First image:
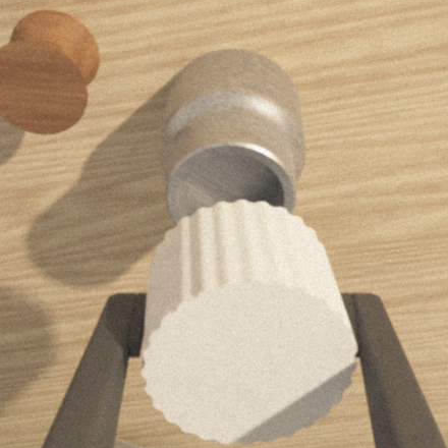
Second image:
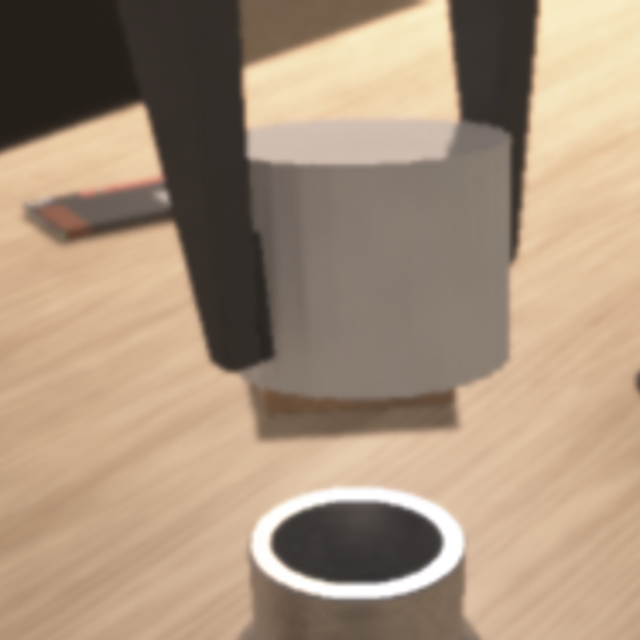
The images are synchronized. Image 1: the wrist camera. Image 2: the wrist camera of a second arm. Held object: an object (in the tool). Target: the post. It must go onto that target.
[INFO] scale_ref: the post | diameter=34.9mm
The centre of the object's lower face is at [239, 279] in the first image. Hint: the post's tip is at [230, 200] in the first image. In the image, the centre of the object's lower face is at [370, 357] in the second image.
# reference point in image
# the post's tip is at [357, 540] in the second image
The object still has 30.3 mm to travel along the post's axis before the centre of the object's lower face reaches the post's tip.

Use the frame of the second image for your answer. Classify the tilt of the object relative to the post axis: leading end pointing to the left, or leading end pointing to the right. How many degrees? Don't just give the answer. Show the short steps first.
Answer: Leading end at [370, 357]
30 mm back along its center line: [361, 141]
If it were straight, that would be at [367, 149]
The difference has a component of 6.7 px to the left
At about 7.27 px/mm, that's 6.7 / 7.27 = 0.9 mm
Its tail end leans asin(0.9 / 30) = 2° that way, so its leading end points to the right
Answer: Right, 2 degrees

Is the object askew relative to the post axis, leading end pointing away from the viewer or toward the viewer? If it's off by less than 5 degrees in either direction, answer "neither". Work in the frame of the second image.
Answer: Toward

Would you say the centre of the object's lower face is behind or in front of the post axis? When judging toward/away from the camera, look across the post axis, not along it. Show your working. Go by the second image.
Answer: The second image: leading end at [370, 357], post at [357, 540]
The first image: leading end at [239, 279], post at [230, 200]
Let g be the gap along the axis, d the offset away from the second image's camera, and s the offset to the right in the second image
s ≈ 2.4 mm
In the second image it looks 26.8 mm out along the axis: 0.87 g + 0.5 d = 26.8
In the first image it looks 18.2 mm out along the axis: 0.58 g - 0.6 d + 0.55 s = 18.2
Solving: g = 30.2 mm, d = 1.1 mm
Answer: Behind
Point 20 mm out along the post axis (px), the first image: [229, 248]
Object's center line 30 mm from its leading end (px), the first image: [250, 368]
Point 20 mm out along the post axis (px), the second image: [355, 425]
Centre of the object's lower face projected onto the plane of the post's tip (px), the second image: [372, 537]
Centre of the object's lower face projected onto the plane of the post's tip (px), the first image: [239, 203]

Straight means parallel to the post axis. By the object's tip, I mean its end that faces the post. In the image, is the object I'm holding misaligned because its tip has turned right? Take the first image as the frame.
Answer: No

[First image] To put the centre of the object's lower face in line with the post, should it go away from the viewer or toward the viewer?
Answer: Toward

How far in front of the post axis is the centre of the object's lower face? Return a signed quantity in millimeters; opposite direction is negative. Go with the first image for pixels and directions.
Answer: -0.9
